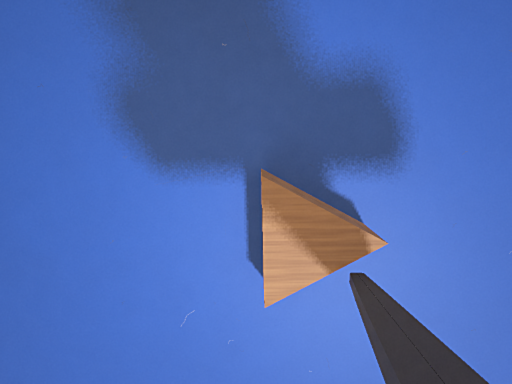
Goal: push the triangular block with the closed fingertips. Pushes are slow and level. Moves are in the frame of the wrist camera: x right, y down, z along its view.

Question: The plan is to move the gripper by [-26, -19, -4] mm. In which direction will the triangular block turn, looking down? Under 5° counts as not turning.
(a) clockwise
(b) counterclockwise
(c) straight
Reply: c

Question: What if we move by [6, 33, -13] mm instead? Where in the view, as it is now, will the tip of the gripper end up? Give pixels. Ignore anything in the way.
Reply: [376, 346]

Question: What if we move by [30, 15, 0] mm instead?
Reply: [405, 301]

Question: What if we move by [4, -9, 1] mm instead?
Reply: [360, 261]

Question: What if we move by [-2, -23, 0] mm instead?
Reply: [352, 237]
